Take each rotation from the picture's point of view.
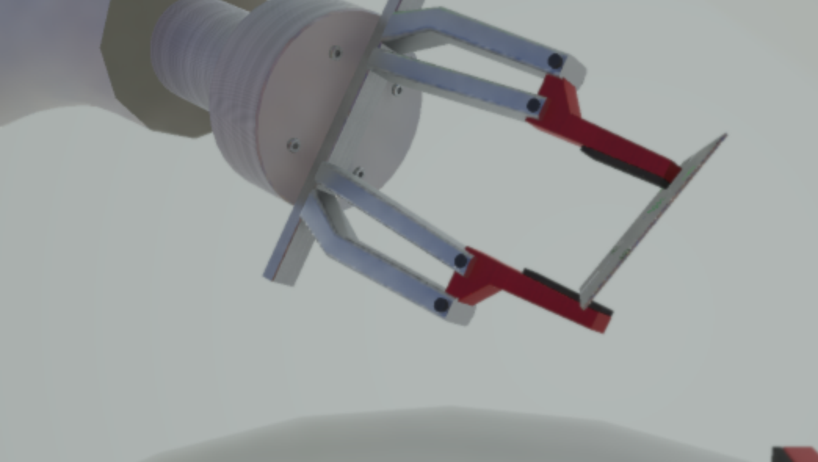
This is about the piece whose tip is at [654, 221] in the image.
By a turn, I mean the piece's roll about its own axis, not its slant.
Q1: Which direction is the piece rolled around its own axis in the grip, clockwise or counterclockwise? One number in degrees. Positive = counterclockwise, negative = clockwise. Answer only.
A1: -14
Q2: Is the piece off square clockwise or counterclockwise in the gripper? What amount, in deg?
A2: Clockwise, 14 degrees
